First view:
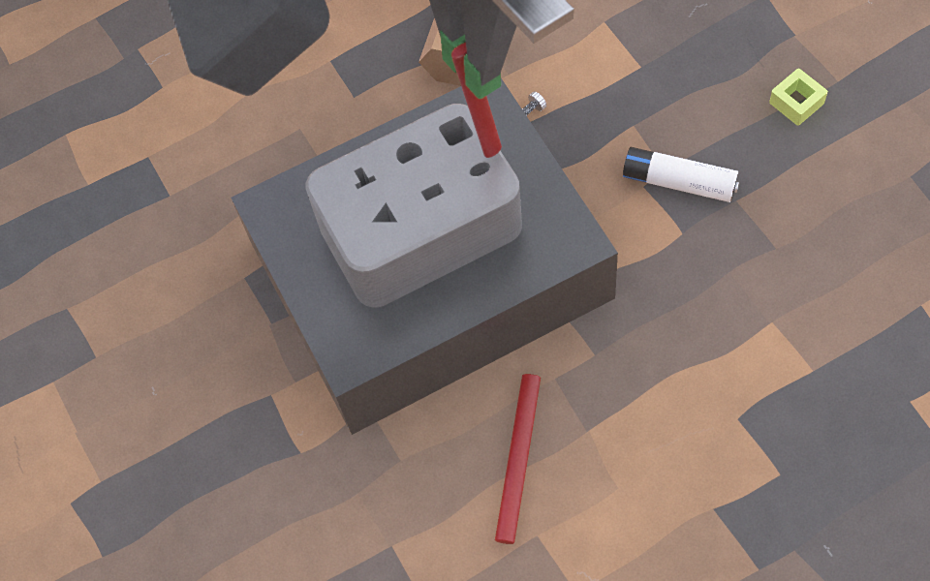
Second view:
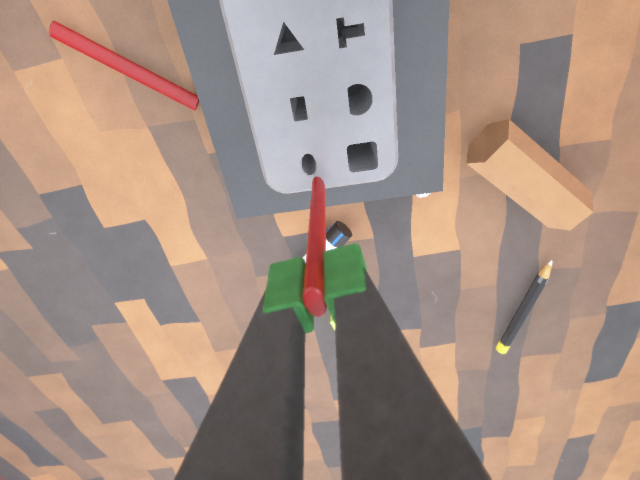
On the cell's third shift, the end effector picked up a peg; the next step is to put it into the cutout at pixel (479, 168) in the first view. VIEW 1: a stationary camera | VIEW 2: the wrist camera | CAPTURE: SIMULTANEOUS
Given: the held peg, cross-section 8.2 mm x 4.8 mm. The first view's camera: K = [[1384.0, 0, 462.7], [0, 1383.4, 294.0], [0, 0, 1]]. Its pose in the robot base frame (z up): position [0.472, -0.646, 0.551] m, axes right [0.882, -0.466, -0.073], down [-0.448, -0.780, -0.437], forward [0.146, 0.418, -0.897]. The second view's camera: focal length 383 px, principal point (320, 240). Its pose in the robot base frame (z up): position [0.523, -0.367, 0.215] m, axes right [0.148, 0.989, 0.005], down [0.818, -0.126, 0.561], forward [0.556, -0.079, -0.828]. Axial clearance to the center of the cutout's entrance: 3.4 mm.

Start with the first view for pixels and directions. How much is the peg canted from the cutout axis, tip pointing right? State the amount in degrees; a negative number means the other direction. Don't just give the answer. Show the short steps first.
Tip at (492, 151)
50 mm back along its center line: (472, 85)
If it were straight, that would be at (485, 78)
The difference has a component of 13.9 px left
At about 2.73 px/mm, that's 13.9 / 2.73 = 5.1 mm
Its rear end leans asin(5.1 / 50) = 6° that way, so its tip points right
So: 6
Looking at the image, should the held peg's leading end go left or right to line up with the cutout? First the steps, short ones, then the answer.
Tip at (492, 151), cutout at (479, 168)
Gap along the axis ≈ 3.4 mm
Pushed straight in, it lands at (493, 155)
Its miss has a component of 15.0 px right
Scale that way ≈ 2.5 px/mm
Offset = 15.0 / 2.5 = 6.0 mm
So: Left
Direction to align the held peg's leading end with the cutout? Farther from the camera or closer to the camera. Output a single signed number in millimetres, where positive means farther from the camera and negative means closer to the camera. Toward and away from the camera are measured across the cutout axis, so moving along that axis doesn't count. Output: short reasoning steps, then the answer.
The first view: tip at (492, 151), cutout at (479, 168)
The second view: tip at (318, 185), cutout at (308, 165)
Let g be the gap along the axis, d the offset away from the first view's camera, and s the offset to the right in the first view
s ≈ 6.0 mm
In the first view it looks 6.3 mm out along the axis: 0.52 g + 0.85 d - 0.01 s = 6.3
In the second view it looks 4.2 mm across the axis (right is positive): 0.98 d - 0.19 s = 4.2
Solving: g = 3.3 mm, d = 5.4 mm
So: -5.4
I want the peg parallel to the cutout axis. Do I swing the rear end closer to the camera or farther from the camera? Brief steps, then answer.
Tip at (492, 151)
50 mm back along its center line: (472, 85)
If it were straight, that would be at (485, 78)
The difference has a component of 4.6 px closer to the camera
At about 2.27 px/mm, that's 4.6 / 2.27 = 2.0 mm
Its rear end leans asin(2.0 / 50) = 2° that way, so its tip points farther from the camera
So: Farther
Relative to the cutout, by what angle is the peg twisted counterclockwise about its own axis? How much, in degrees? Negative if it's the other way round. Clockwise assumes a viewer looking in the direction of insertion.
8
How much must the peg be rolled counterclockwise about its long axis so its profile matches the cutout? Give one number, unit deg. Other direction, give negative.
-8
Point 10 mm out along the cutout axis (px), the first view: (478, 155)
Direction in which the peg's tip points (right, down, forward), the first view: [0.17, 0.39, 0.91]
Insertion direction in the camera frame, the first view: [0.07, 0.44, 0.90]
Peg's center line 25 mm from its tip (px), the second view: (317, 212)
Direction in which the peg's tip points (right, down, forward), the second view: [0.01, -0.47, 0.88]
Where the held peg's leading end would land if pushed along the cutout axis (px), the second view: (318, 182)
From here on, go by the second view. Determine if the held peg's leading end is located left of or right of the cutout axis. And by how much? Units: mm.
3.9 mm right
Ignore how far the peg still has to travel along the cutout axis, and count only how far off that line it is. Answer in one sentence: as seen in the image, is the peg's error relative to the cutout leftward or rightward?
Its error is rightward.
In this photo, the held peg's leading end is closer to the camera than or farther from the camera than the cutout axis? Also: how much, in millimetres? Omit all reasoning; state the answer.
7.0 mm farther
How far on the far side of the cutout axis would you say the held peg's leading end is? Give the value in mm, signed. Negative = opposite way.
7.0
